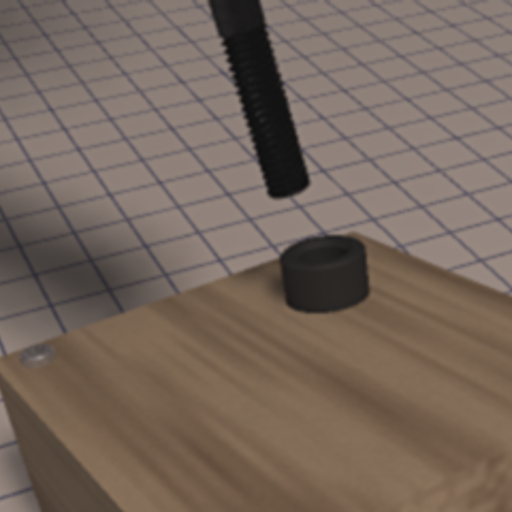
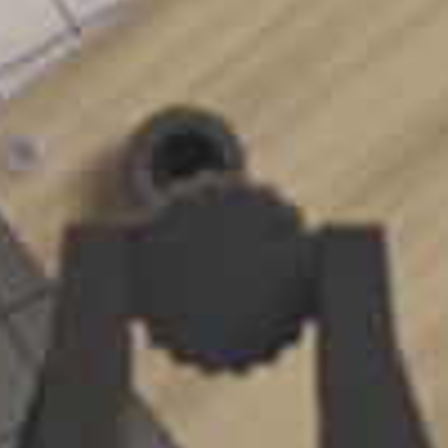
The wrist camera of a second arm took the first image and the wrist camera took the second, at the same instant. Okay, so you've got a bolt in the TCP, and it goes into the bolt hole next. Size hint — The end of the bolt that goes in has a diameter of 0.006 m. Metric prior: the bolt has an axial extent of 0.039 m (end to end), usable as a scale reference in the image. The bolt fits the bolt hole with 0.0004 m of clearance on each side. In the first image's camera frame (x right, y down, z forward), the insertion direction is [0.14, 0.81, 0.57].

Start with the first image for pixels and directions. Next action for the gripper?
Tilt the bolt's back end 8.7° right and 2.4° away from the camera, pivoting on its tip. Shift the bolt 3.3 mm right and 4.3 mm away from the camera. Then slide it straight in.
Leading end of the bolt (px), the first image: [289, 189]
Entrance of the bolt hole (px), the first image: [322, 250]
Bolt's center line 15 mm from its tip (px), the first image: [254, 70]
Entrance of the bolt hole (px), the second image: [182, 166]
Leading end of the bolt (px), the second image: [224, 194]
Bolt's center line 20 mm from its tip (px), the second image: [224, 233]
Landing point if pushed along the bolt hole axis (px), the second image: [230, 193]
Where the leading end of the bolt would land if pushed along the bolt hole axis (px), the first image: [299, 265]

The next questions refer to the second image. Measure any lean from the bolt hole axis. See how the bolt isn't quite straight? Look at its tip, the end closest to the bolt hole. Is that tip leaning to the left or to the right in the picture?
Left

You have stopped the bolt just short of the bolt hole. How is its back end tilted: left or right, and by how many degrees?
Right, 3.6°
